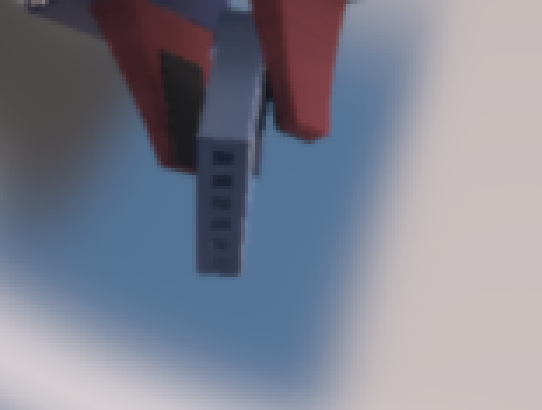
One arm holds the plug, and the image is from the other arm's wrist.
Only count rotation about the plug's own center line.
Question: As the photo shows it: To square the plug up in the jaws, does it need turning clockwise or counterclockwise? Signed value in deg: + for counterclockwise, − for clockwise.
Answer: 32
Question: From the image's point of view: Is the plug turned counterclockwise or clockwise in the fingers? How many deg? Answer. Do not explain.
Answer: Clockwise, 32 degrees
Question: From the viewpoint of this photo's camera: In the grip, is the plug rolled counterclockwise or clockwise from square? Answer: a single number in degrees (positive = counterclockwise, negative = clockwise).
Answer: -32
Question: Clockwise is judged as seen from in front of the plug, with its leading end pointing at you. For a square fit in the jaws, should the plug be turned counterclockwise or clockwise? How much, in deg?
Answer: Counterclockwise, 32 degrees
